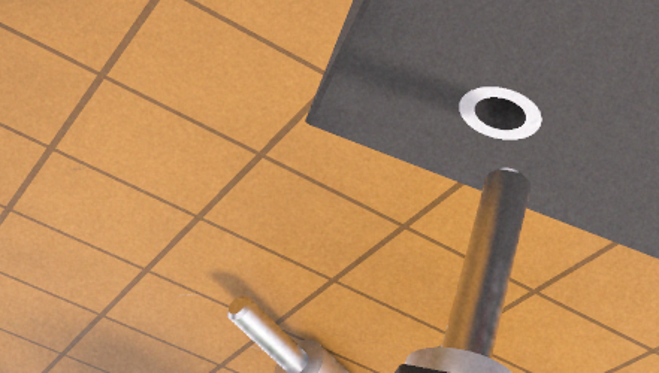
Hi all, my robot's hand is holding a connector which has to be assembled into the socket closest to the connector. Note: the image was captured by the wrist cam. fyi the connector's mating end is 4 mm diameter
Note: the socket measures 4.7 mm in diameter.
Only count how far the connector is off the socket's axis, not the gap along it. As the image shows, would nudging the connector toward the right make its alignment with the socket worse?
Yes

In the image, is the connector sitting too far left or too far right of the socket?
Right

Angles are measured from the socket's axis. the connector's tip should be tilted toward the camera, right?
no

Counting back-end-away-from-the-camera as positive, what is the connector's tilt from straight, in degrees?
2 degrees
